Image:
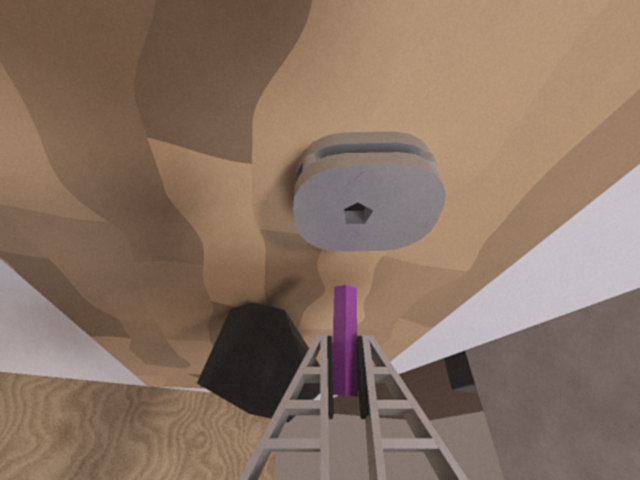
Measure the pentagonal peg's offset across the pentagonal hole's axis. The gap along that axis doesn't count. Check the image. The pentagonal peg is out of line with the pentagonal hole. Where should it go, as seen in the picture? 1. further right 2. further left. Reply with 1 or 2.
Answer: 1

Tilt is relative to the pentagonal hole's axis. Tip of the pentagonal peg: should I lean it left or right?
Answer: Left.

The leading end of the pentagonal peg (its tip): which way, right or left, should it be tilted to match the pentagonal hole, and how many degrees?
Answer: Left, 4°

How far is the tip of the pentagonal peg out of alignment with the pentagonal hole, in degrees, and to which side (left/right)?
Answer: 4 degrees, right

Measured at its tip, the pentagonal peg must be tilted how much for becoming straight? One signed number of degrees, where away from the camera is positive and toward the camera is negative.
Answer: +11°

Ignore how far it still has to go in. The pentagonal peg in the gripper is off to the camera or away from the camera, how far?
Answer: Away from the camera, 31.4 mm.

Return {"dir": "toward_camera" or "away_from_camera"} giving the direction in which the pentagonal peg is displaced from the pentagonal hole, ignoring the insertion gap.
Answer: {"dir": "away_from_camera"}
